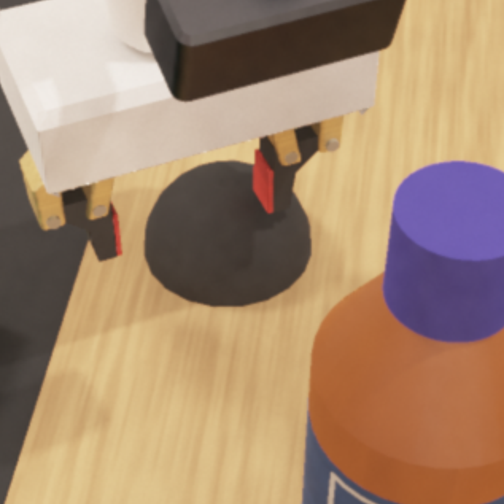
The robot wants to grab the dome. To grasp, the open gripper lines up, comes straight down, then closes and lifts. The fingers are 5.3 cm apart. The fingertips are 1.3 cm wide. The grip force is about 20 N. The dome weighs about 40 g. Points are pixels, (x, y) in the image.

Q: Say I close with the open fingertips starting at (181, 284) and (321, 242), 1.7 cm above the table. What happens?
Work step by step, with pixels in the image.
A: Way in: clear.
The fingers overlap it by 0.6 cm from their tips.
They meet a corner or a slope.
That's too steep for friction to hold.
Answer: It slips out as the fingers close.
